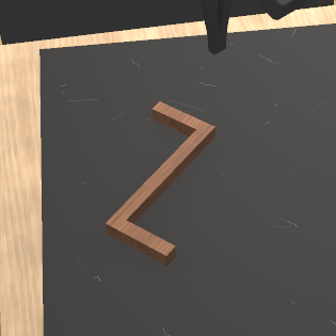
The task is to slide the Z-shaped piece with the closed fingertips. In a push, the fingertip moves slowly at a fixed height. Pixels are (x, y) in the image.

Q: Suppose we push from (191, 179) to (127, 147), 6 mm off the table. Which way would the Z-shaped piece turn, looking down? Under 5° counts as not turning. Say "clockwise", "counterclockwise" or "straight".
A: counterclockwise
